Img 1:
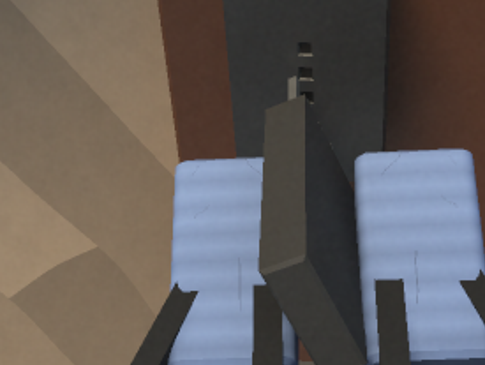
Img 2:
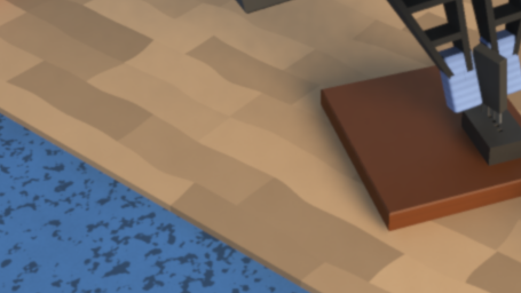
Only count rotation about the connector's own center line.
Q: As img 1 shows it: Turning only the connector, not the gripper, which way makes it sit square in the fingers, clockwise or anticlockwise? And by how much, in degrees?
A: Clockwise, 21°
